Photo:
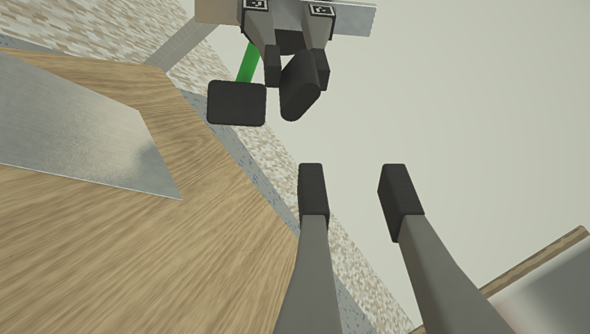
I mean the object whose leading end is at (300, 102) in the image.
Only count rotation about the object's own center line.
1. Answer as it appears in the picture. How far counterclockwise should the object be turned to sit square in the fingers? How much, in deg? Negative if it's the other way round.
30
